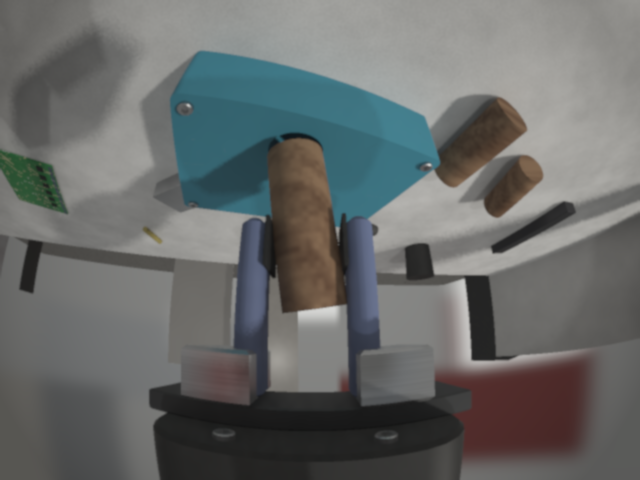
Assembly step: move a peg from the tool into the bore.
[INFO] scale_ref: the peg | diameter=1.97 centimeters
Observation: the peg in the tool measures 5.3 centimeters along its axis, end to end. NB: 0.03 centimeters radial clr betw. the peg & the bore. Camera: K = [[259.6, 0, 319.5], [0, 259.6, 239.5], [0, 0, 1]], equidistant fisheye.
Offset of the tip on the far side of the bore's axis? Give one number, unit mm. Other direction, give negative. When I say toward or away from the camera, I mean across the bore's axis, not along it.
-1.8
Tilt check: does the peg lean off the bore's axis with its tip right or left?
Left
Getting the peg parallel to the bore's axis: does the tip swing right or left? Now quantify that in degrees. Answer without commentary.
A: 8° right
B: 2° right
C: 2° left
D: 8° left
A
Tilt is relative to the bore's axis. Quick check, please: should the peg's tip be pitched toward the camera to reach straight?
No
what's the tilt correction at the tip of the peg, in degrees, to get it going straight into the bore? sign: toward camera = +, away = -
-4°
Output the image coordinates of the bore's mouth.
(295, 151)
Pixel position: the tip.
(294, 155)
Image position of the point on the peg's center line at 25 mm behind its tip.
(303, 221)
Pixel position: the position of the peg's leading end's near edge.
(295, 138)
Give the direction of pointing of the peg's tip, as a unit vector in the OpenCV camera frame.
[-0.14, -0.95, 0.26]
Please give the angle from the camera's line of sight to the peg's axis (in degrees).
56
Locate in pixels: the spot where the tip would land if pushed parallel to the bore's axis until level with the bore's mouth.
(295, 147)
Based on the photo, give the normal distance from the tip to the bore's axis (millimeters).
1.9
